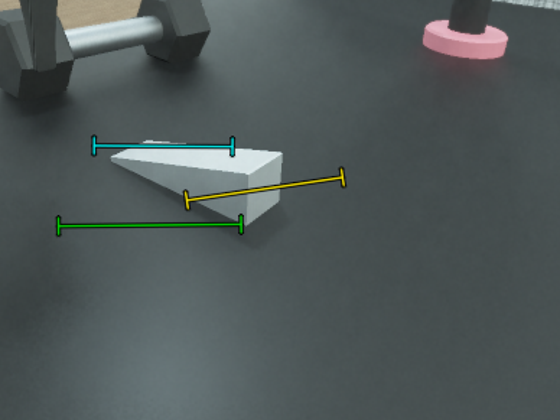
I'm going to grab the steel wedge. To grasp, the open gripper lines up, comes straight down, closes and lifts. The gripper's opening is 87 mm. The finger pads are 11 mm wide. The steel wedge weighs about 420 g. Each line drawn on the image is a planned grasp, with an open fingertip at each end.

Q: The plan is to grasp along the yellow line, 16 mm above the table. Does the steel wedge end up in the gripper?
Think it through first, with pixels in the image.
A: Open fingertips: (186, 200) and (342, 177)
Way in: clear.
The fingers overlap it by 15 mm from their tips.
They meet a corner or a slope.
That's too steep for friction to hold.
Answer: No.
